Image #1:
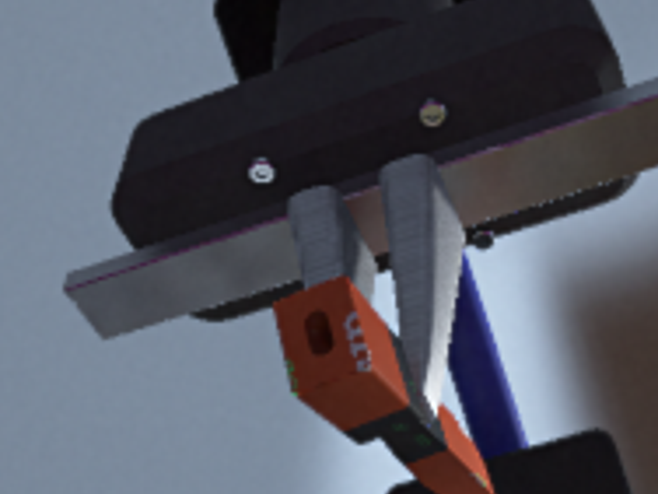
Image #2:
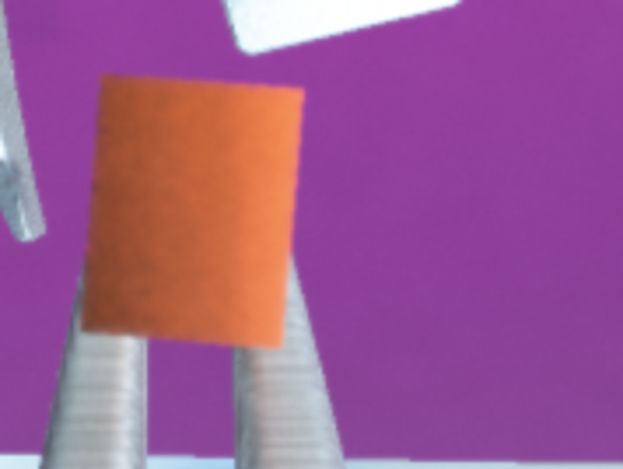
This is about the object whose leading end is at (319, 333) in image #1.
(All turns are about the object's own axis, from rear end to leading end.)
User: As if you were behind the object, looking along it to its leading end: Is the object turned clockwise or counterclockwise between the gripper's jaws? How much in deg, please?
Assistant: 6° clockwise
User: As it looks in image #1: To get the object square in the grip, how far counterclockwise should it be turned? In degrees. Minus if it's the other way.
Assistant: -6
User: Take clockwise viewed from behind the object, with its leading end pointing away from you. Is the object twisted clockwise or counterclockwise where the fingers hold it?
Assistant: clockwise
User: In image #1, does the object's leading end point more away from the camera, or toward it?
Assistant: toward
